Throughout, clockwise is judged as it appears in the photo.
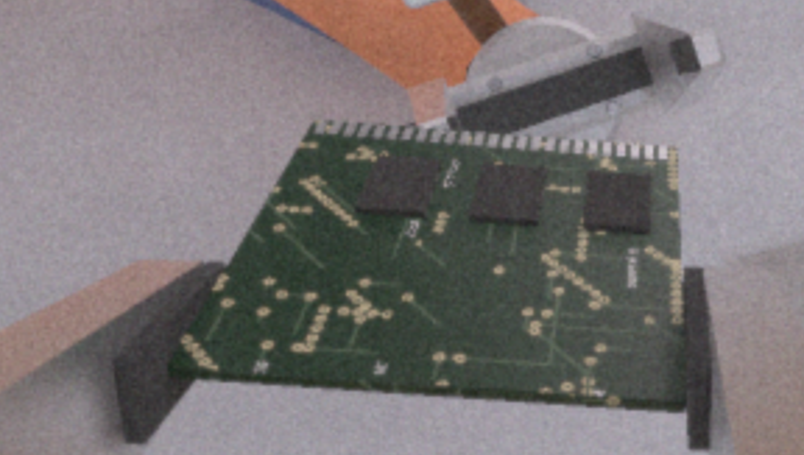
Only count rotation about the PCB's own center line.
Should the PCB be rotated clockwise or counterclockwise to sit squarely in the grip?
counterclockwise
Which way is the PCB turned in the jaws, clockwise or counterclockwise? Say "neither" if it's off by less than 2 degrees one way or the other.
clockwise
